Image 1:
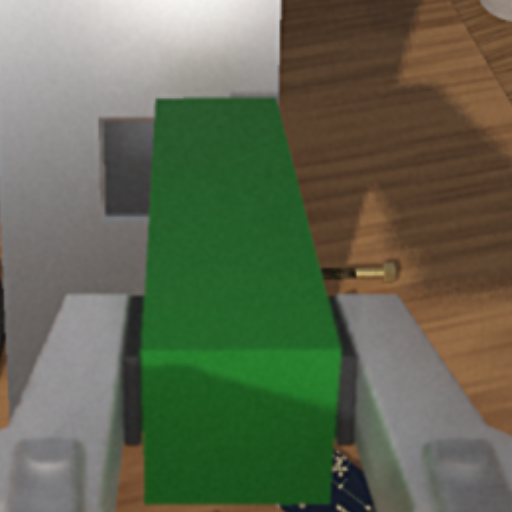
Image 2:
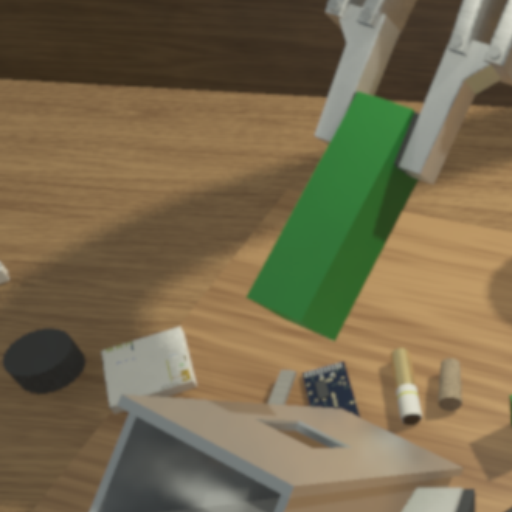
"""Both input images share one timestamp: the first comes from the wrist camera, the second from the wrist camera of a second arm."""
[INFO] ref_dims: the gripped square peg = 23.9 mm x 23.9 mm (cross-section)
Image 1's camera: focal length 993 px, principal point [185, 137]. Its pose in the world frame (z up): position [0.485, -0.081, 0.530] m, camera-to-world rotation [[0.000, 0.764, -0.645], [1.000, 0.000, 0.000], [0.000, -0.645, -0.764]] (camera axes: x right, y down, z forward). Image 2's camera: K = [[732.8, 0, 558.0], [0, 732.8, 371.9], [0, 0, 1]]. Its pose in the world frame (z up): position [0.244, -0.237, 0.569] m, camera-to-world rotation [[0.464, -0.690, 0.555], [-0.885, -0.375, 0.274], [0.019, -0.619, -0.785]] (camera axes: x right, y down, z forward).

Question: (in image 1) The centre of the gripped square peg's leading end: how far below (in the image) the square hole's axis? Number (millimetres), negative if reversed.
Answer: -13.7
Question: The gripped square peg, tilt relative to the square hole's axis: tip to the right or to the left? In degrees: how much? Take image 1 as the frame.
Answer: 0°
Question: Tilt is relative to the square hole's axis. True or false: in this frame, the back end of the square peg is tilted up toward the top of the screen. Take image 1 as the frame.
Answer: False
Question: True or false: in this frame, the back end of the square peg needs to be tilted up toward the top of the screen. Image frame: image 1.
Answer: True
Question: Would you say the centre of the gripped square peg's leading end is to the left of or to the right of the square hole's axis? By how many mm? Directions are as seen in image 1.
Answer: Right, 13.8 mm
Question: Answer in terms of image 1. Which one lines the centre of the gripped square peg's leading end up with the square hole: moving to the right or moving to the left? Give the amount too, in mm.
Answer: Left, 13.8 mm
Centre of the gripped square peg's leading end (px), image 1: [215, 153]
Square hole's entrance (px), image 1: [153, 170]
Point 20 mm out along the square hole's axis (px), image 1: [150, 193]
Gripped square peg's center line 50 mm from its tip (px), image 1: [226, 283]
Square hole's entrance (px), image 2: [305, 433]
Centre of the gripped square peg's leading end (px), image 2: [291, 320]
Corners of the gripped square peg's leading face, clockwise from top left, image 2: [245, 297], [300, 321], [335, 341], [283, 319]
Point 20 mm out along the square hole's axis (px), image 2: [325, 383]
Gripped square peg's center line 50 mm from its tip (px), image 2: [356, 198]
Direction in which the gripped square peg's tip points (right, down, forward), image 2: [-0.42, 0.90, -0.15]
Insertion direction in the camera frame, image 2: [-0.38, 0.92, 0.02]
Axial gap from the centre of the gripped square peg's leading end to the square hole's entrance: 37.7 mm
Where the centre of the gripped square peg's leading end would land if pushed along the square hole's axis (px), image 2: [251, 418]
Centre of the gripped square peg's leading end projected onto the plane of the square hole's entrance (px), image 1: [210, 114]
